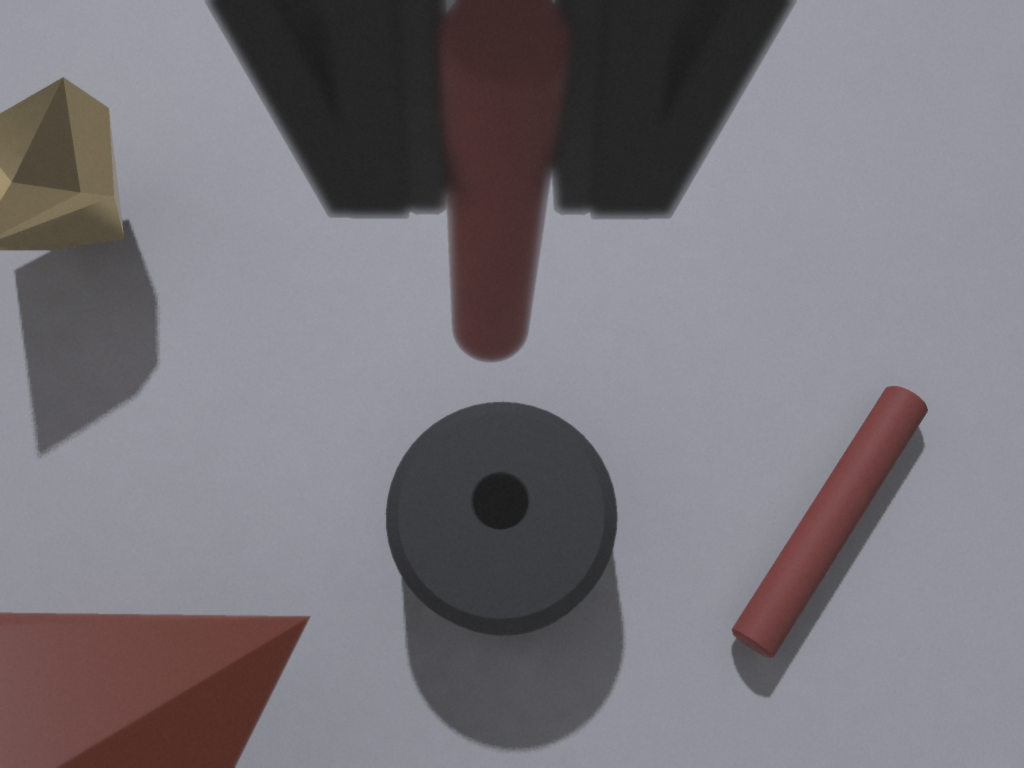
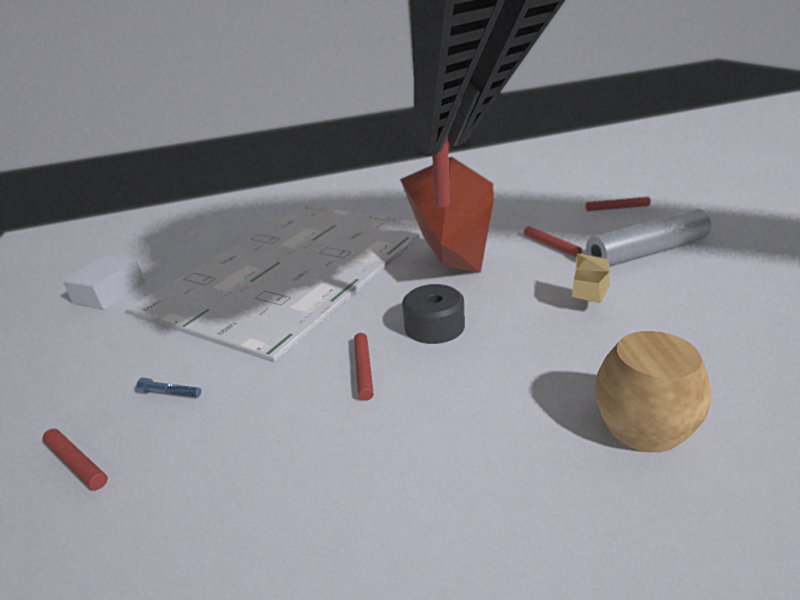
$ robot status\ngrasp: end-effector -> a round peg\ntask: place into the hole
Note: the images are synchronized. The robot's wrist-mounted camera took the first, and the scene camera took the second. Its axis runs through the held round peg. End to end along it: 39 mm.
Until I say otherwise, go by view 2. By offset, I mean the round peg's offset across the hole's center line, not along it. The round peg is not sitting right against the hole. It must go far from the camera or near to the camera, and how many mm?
Far from the camera, by 5.7 mm.
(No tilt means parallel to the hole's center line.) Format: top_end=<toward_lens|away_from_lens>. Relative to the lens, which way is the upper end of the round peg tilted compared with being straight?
top_end=toward_lens
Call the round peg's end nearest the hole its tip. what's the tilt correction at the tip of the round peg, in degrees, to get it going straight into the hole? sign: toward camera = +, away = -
+5°
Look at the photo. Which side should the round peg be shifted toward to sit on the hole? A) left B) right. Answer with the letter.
A
